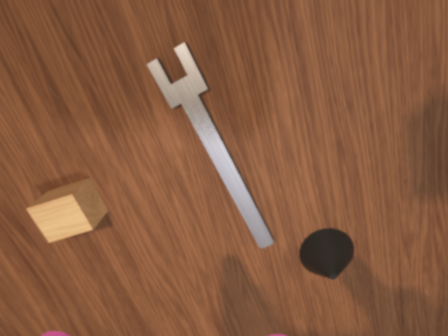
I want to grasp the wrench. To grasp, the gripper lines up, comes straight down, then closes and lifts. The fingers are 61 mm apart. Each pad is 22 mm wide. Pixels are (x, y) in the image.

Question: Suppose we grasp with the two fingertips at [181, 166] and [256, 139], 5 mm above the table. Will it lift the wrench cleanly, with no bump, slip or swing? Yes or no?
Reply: Yes
